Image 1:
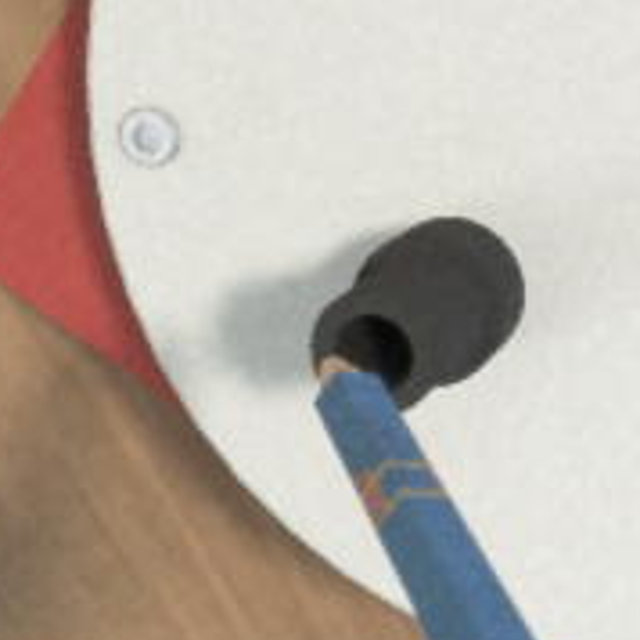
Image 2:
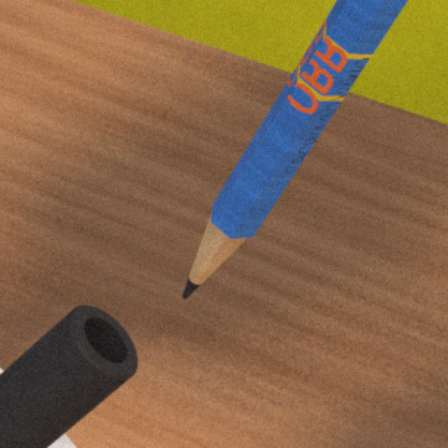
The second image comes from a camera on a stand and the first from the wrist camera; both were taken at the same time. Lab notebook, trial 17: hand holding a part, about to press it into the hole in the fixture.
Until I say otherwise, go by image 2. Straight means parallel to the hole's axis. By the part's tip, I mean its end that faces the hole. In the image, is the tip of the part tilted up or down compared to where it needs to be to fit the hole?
down

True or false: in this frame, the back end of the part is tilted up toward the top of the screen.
True
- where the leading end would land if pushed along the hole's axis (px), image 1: (362, 329)
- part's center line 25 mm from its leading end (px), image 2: (256, 183)
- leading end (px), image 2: (184, 296)
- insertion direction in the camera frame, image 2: [-0.71, 0.61, 0.35]
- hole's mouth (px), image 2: (105, 340)
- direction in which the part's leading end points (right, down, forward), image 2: [-0.44, 0.65, 0.62]
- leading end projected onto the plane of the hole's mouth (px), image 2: (117, 354)
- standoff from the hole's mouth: 14.5 mm
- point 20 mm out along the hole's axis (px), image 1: (323, 394)
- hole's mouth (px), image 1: (373, 354)

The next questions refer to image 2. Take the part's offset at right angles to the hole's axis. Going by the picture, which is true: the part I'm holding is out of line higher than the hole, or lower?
lower
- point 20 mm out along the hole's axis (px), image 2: (198, 259)

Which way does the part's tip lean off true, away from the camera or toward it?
Away

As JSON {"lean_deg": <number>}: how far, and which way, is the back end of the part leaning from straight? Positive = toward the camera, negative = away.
{"lean_deg": 19}
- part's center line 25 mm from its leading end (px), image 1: (366, 431)
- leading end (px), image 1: (326, 356)
